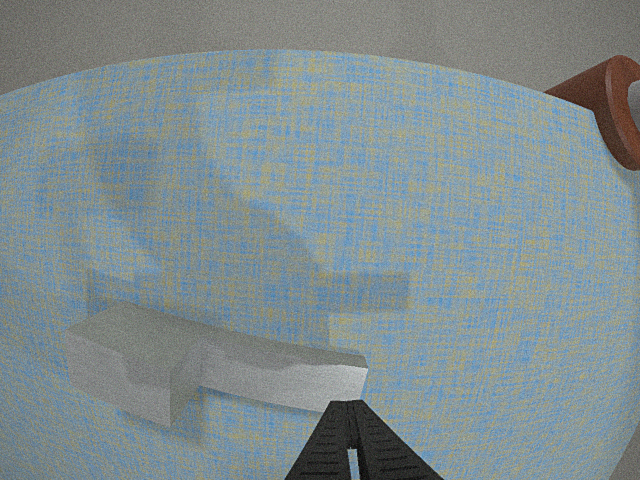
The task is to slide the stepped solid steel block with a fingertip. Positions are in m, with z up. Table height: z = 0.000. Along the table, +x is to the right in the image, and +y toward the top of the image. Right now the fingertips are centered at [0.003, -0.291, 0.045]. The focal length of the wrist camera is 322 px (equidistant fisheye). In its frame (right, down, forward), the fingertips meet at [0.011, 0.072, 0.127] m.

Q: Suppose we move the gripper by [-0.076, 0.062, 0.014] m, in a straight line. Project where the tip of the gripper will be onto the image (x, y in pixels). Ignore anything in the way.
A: [147, 271]

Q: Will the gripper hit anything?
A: No
